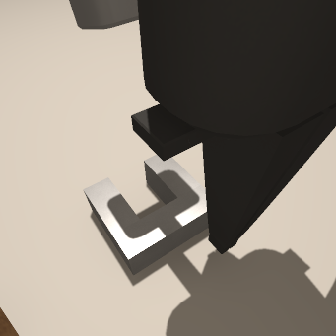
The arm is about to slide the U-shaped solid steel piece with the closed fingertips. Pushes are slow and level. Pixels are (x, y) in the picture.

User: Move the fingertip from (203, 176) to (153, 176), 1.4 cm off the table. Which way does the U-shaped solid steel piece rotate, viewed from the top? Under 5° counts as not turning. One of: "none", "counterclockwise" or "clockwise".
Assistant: counterclockwise
